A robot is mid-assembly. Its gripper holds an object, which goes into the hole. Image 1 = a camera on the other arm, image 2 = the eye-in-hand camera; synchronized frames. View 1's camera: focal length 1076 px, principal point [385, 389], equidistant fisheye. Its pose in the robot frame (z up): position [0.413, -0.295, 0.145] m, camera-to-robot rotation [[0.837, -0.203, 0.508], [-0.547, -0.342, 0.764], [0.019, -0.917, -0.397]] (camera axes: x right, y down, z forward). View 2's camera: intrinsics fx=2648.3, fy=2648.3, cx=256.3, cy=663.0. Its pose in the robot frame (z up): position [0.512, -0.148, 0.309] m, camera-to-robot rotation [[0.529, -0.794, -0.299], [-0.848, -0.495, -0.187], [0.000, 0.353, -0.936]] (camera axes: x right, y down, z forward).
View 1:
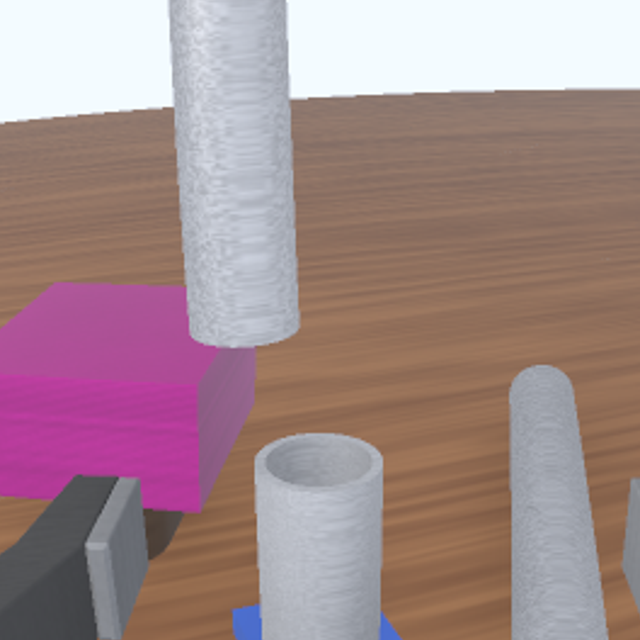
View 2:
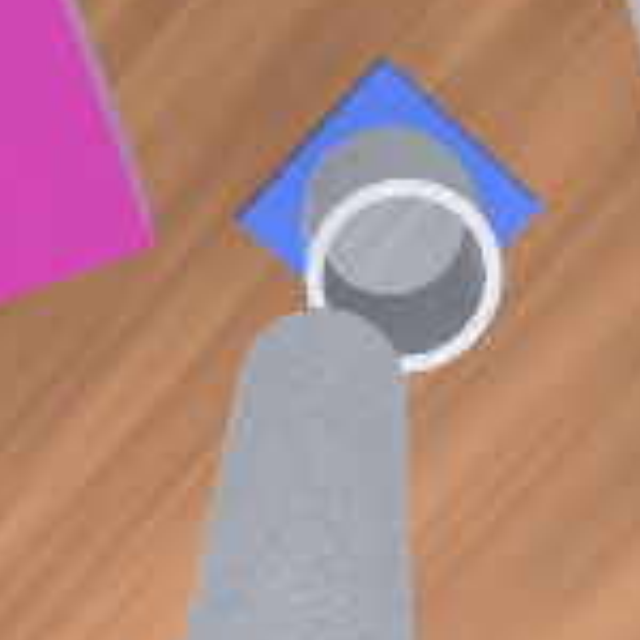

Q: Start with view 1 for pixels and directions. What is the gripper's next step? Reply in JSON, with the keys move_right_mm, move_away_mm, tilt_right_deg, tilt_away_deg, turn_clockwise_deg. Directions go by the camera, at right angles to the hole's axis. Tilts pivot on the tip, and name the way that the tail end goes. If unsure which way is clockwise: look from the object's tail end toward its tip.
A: {"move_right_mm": 9.2, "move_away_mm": 0.6, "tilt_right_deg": 2, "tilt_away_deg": -2, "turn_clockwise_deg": 0}

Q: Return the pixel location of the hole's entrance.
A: [318, 461]

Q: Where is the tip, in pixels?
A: [244, 328]

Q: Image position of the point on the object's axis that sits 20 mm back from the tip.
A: [235, 170]

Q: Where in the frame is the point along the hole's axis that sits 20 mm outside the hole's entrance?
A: [317, 318]

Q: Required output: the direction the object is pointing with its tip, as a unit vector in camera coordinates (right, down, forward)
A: [0.02, 0.93, 0.37]

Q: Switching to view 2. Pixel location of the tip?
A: [321, 390]

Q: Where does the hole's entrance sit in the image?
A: [403, 277]

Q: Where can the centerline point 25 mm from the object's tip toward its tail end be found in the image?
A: [313, 475]

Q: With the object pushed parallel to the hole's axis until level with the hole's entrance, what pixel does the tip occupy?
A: [316, 335]

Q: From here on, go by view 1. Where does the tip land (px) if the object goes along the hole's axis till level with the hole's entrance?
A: [249, 464]

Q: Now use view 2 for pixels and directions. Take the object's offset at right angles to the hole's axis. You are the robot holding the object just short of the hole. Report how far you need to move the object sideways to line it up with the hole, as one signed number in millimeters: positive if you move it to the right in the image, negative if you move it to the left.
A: +7.6 mm

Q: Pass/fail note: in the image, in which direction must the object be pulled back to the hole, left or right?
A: Right
